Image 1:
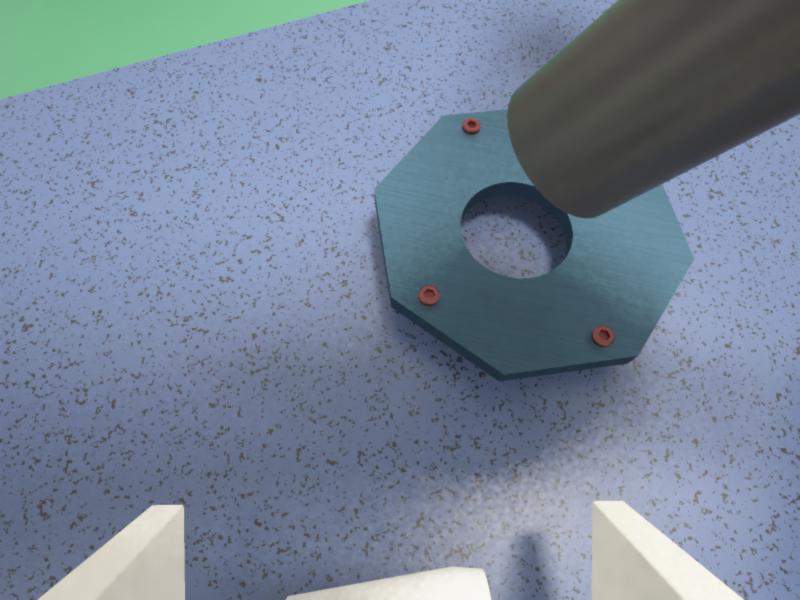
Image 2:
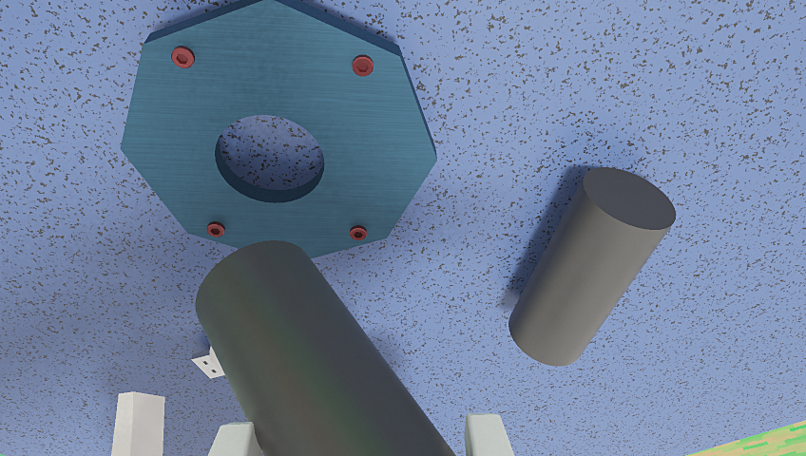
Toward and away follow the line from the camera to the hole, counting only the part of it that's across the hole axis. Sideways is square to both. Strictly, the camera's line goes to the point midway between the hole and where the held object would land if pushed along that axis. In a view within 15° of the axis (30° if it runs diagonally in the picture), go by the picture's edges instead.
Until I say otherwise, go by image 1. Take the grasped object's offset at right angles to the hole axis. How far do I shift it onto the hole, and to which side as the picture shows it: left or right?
3 mm to the left
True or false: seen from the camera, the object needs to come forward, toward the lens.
False
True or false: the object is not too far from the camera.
True
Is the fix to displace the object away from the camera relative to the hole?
Yes
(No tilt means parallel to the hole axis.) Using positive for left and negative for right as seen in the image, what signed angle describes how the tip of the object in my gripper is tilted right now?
28.8°
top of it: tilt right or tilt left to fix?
left
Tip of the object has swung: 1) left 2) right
1
